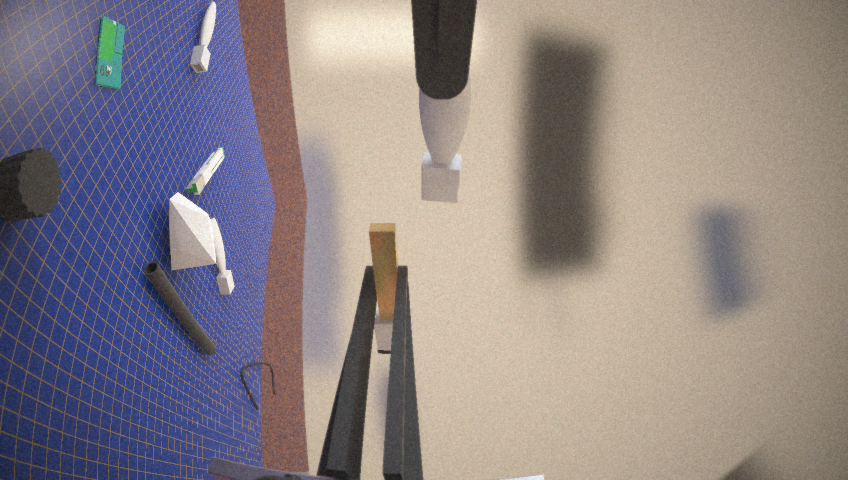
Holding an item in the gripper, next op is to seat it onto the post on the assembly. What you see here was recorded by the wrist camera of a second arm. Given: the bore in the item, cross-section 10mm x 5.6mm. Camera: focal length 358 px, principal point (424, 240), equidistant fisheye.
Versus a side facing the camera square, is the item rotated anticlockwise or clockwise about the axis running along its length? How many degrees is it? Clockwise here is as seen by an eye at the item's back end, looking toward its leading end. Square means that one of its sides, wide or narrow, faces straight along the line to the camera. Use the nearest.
3 degrees clockwise
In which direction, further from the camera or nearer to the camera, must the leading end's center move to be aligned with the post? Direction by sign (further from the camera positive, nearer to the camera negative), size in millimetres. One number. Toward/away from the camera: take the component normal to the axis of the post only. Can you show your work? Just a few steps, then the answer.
Leading end at (440, 194), post at (382, 227)
Gap along the axis ≈ 3.6 mm
Pushed straight on, it lands at (440, 201)
Its miss has a component of 24.8 px further from the camera
Scale that way ≈ 1.45 px/mm
Offset = 24.8 / 1.45 = 17.1 mm
Answer: -17.1
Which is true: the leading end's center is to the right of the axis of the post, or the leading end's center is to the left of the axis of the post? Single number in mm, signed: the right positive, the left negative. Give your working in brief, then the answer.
Leading end at (440, 194), post at (382, 227)
Gap along the axis ≈ 3.6 mm
Pushed straight on, it lands at (440, 201)
Its miss has a component of 58.3 px to the right
Scale that way ≈ 2.52 px/mm
Offset = 58.3 / 2.52 = 23.1 mm
Answer: 23.1
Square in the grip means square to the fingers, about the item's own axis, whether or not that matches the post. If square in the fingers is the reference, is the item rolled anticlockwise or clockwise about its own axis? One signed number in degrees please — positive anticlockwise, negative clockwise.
-7
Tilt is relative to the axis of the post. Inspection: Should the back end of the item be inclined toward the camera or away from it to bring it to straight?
The back end should be inclined 8° away from the camera.
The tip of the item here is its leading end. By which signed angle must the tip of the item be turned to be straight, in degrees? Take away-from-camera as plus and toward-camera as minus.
-8°
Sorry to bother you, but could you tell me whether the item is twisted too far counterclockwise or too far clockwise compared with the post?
Clockwise
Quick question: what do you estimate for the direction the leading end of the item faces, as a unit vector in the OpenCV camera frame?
[-0.01, 0.67, 0.74]
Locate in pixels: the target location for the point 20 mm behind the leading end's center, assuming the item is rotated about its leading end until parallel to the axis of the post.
(441, 150)
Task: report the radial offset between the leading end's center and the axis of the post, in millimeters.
28.8
